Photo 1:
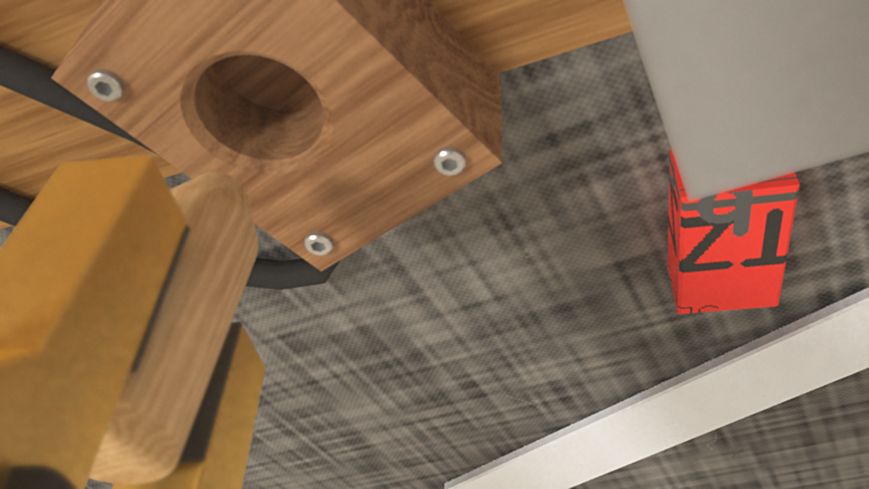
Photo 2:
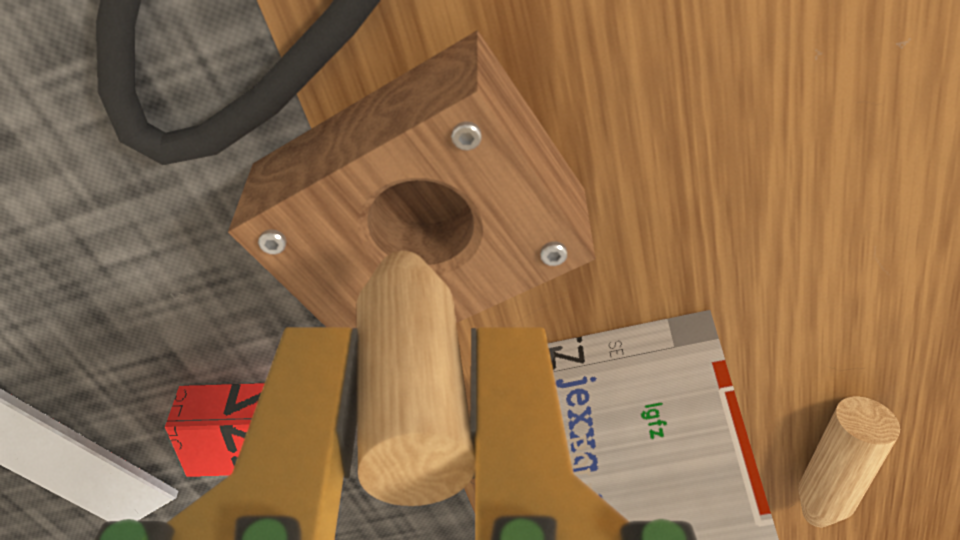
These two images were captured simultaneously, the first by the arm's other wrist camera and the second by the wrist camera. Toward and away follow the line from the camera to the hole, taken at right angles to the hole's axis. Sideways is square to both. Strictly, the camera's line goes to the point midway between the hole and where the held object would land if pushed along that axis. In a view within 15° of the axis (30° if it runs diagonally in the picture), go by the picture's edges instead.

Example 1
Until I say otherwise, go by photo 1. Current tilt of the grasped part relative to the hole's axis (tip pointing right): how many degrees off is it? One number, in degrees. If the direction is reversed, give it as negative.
4
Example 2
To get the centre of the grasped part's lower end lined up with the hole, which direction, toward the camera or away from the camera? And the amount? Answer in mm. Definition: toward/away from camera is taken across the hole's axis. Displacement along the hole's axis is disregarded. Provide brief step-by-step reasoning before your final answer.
Photo 1: tip at (220, 194), hole at (257, 117)
Photo 2: tip at (402, 269), hole at (420, 229)
Let g be the gap along the axis, d the offset away from photo 1's camera, and s the offset to the right in photo 1
s ≈ -1.2 mm
In photo 1 it looks 11.4 mm out along the axis: 0.64 g + 0.76 d + 0.01 s = 11.4
In photo 2 it looks 6.5 mm out along the axis: 0.61 g - 0.35 d + 0.71 s = 6.5
Solving: g = 13.9 mm, d = 3.3 mm
Answer: toward, 3.3 mm
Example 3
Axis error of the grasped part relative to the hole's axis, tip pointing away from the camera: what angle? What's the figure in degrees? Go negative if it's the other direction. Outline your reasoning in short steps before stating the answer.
If it were straight, the grasped part would be seen about 46° from end-on
It's seen about 41° from end-on
Its tail end leans 46 - 41 = 5° toward the camera, so its tip points away from the camera
Answer: 5
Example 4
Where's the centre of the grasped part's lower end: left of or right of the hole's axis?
left
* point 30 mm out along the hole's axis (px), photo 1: (203, 274)
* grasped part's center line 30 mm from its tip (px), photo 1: (137, 366)
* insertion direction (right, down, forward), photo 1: [0.05, -0.72, 0.69]
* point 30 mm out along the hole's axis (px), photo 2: (409, 355)
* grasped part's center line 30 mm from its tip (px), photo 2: (413, 413)
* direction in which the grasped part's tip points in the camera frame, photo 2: [-0.12, -0.64, 0.76]
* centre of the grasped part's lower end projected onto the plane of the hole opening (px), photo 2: (407, 216)
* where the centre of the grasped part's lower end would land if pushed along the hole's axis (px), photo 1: (243, 130)
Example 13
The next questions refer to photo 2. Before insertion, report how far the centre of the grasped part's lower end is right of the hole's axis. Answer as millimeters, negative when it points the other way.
-2.3
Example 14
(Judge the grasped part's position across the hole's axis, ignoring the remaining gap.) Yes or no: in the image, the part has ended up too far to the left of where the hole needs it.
Yes
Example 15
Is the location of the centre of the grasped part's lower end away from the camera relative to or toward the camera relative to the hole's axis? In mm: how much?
toward, 2.5 mm
